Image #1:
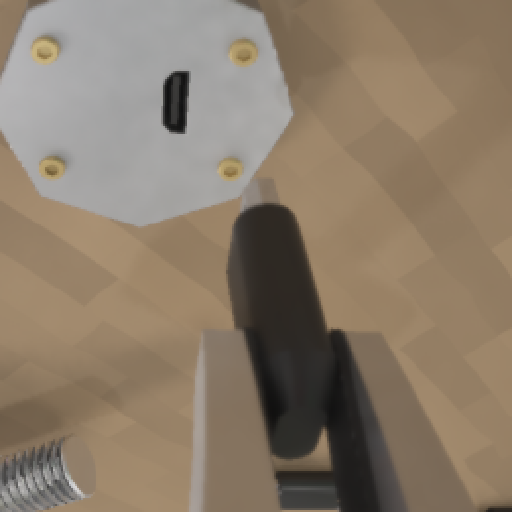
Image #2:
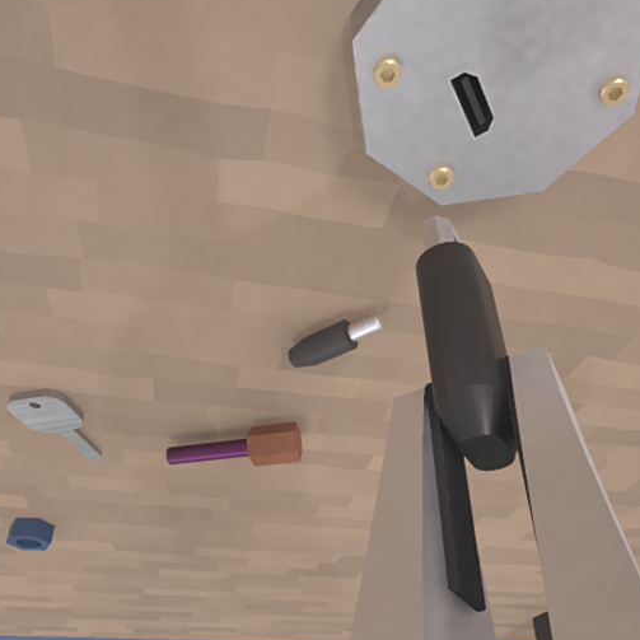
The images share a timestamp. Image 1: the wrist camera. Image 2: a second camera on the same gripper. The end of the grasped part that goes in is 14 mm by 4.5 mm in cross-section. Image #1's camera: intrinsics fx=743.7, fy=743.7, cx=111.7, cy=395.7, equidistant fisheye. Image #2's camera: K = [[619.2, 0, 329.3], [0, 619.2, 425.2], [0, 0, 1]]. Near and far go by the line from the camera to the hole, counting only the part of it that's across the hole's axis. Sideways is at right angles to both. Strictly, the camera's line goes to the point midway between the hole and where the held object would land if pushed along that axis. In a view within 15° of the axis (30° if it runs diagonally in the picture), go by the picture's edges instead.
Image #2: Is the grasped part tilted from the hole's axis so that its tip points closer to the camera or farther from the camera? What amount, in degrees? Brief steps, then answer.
If it were straight, the grasped part would be seen about 43° from end-on
It's seen about 43° from end-on
Its back end leans 43 - 43 = 0°
Final answer: 0°
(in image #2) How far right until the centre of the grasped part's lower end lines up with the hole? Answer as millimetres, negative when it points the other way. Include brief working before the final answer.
Tip at (447, 242), hole at (474, 103)
Gap along the axis ≈ 35.4 mm
Pushed straight in, it lands at (426, 127)
Its miss has a component of 52.6 px left
Scale that way ≈ 5.05 px/mm
Offset = 52.6 / 5.05 = 10.4 mm
Final answer: 10.4
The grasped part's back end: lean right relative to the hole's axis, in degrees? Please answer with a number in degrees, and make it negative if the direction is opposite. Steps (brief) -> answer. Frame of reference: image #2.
Tip at (447, 242)
30 mm back along its center line: (472, 375)
If it were straight, that would be at (472, 375)
The difference has a component of 0.0 px left
At about 6.64 px/mm, that's 0.0 / 6.64 = 0.0 mm
Its back end leans asin(0.0 / 30) = 0° that way
Final answer: 0
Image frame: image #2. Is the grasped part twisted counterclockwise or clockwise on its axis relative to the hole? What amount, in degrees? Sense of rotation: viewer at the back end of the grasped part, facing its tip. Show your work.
Across its tip, its midline runs from (436, 247) to (459, 237)
Matched to the hole, that would run from (436, 247) to (459, 237)
So it's rolled about 0°
Final answer: 0°
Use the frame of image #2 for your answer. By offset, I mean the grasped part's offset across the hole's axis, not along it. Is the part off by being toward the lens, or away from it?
Away from the lens, 1.4 mm.
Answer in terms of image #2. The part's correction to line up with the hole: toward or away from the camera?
Toward
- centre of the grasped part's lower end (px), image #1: (253, 212)
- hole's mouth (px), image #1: (175, 102)
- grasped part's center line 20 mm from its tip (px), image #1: (271, 297)
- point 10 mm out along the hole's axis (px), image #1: (179, 128)
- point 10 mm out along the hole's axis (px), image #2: (481, 132)
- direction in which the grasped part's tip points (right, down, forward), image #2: [-0.03, -0.84, 0.54]
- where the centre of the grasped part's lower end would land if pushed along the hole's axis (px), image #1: (228, 105)
